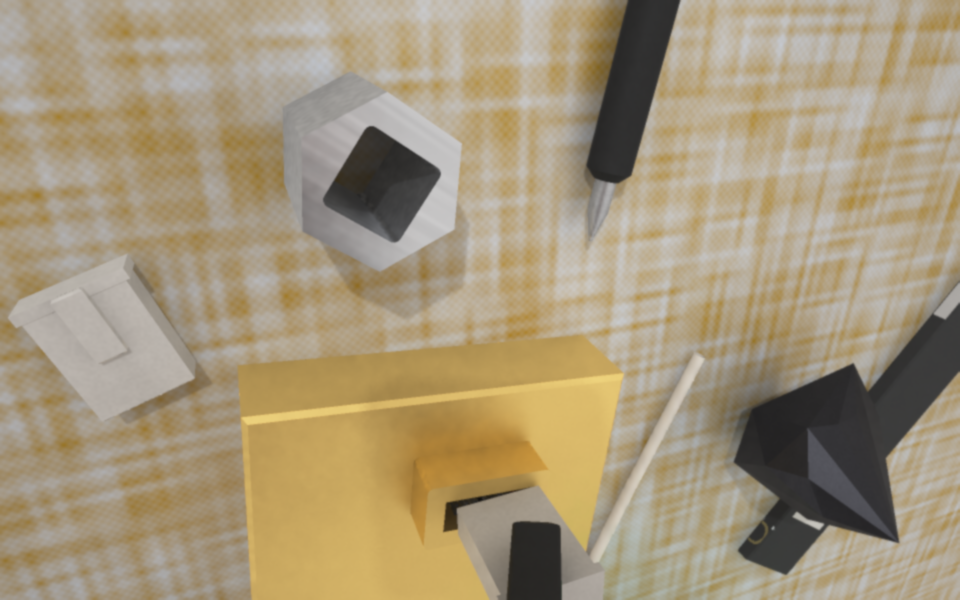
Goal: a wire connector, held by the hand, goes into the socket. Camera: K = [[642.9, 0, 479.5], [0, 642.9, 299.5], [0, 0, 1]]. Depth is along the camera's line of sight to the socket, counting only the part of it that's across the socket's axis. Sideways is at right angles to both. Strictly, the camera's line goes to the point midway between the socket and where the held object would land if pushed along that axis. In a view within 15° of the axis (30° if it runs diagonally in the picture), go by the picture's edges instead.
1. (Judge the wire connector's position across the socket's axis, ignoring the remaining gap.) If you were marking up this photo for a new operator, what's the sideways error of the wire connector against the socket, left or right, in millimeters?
Right, 2 mm

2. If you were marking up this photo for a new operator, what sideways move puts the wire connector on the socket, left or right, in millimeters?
Left, 2 mm

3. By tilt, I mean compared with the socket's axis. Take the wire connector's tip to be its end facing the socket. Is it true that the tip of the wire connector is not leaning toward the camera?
Yes

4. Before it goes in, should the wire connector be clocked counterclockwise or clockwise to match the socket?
clockwise

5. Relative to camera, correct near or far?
Near

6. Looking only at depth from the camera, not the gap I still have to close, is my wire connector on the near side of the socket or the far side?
It's on the far side.

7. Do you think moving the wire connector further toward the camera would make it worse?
No
